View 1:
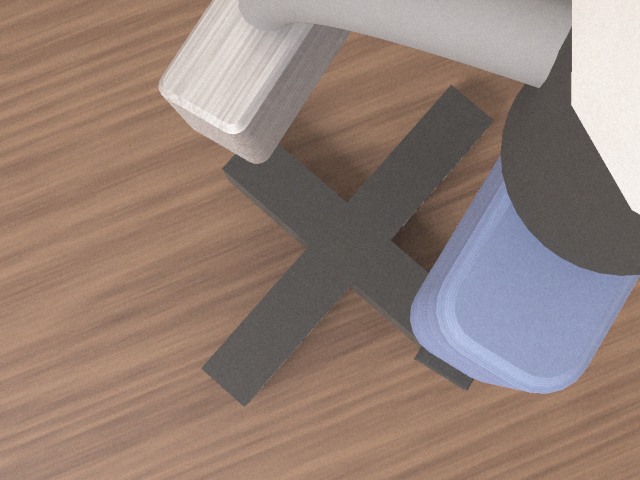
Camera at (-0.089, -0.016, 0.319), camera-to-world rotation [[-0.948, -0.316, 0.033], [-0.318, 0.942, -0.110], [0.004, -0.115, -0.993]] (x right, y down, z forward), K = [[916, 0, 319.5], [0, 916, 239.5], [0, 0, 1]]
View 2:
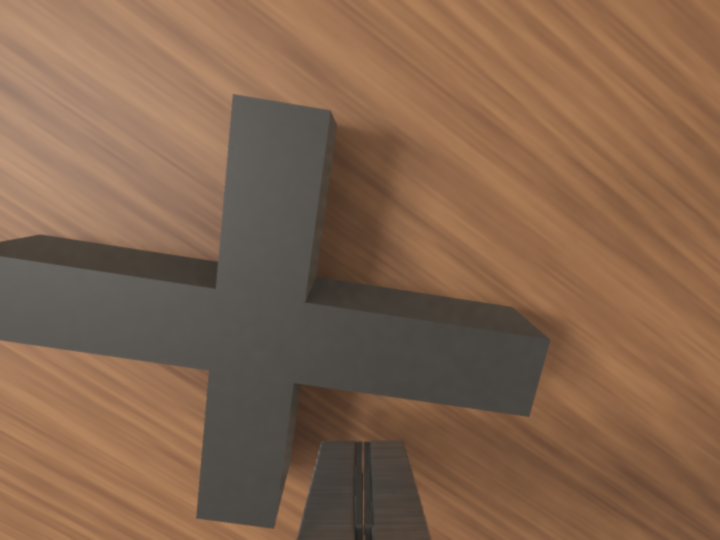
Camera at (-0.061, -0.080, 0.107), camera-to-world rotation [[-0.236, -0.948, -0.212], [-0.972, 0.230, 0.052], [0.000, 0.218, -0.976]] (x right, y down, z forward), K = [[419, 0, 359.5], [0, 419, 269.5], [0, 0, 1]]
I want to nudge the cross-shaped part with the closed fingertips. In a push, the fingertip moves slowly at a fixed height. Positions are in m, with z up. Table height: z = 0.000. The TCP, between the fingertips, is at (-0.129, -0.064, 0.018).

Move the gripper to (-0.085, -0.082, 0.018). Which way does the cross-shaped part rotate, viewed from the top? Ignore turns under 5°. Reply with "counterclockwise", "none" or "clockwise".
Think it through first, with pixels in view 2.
The push goes from (363, 470) to (393, 281).
In view 2, it goes mostly up.
The center of mass is at (267, 319). Projected to the push's height, it's at (261, 328).
The push's line passes right of the center of mass.
Pushing up, right of the center of mass, turns it counterclockwise.
Answer: counterclockwise

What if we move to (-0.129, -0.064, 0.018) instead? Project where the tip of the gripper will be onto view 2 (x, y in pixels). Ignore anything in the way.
(362, 469)

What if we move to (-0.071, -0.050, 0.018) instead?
(234, 254)

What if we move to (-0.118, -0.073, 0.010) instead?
(386, 405)

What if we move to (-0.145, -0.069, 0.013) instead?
(396, 505)

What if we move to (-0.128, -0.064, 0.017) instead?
(362, 463)
